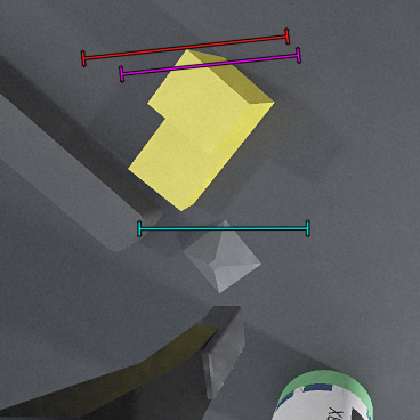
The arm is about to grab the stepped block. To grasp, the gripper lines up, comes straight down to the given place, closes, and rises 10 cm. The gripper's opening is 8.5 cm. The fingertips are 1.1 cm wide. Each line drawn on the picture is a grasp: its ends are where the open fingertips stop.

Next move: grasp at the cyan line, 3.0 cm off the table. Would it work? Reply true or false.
false
